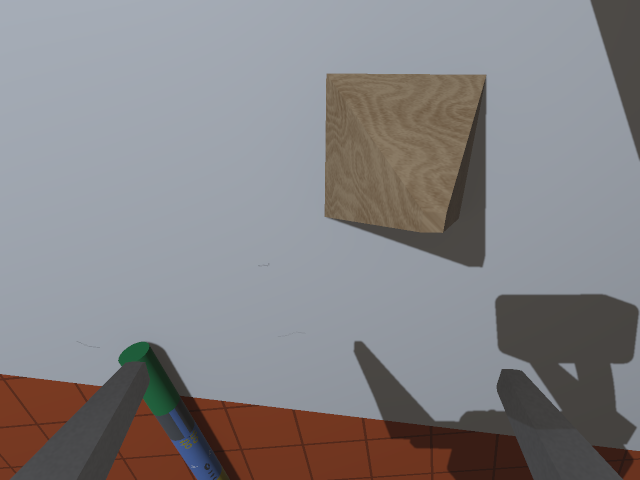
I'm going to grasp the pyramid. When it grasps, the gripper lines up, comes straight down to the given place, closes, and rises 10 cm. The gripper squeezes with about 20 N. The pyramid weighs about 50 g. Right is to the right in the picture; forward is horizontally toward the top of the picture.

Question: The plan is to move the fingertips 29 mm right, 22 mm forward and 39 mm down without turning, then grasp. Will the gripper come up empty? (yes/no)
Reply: no

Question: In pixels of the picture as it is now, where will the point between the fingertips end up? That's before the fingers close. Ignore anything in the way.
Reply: [429, 213]

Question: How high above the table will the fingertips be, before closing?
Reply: 59 mm

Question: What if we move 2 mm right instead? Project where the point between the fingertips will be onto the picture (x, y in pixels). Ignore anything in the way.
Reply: [331, 374]

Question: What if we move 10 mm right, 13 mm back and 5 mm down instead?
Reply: [364, 395]
